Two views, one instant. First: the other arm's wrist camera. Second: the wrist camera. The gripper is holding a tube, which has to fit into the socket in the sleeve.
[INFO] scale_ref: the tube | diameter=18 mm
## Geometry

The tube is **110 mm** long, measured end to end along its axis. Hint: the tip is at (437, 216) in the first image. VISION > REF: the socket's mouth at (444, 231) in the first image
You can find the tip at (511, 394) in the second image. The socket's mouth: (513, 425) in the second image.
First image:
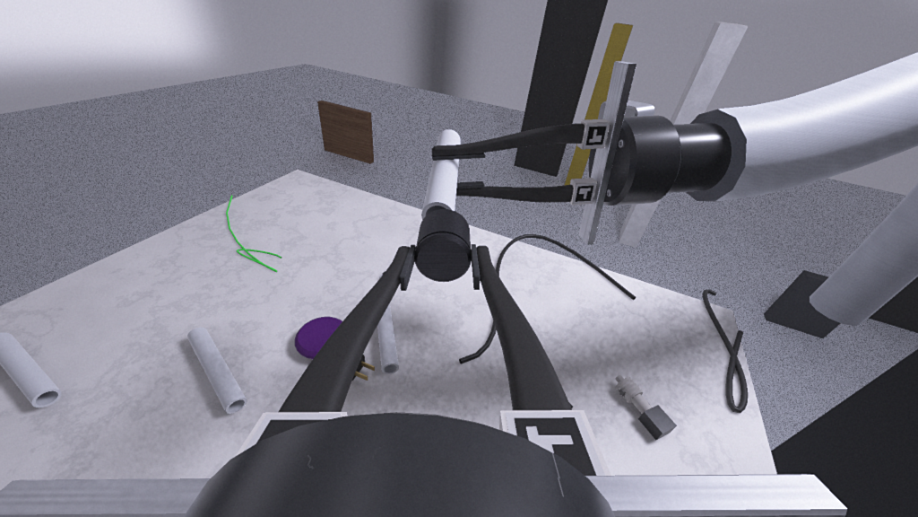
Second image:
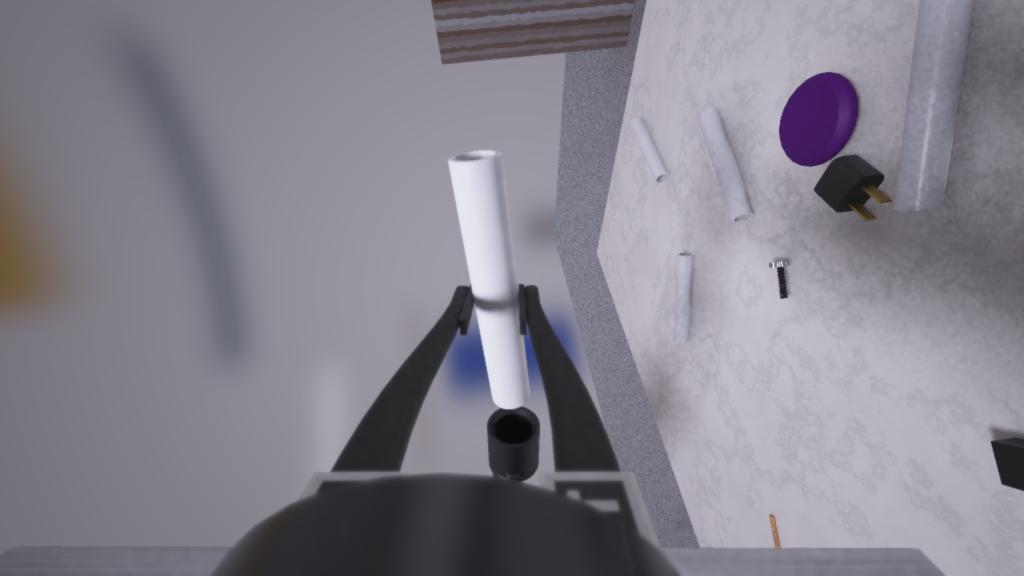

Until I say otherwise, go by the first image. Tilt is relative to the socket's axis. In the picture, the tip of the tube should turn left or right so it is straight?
right
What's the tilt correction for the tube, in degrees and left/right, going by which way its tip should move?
2° right
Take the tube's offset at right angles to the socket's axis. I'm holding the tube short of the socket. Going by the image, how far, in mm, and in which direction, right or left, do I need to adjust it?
4 mm, right
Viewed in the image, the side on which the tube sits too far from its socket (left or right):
Left
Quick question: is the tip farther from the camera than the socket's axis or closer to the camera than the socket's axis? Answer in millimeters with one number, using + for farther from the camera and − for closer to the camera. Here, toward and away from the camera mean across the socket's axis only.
-1
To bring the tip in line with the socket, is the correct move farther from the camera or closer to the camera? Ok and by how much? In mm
farther, 1 mm
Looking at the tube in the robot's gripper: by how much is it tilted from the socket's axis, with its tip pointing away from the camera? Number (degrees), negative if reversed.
+6
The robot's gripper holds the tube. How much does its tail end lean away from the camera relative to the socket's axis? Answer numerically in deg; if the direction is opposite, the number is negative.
-6
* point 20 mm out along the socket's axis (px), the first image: (445, 214)
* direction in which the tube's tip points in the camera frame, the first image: [-0.03, 0.63, -0.77]
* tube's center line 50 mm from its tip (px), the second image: (497, 306)
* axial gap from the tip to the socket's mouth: 16 mm
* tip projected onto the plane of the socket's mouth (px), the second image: (511, 418)
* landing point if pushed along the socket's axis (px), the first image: (436, 230)
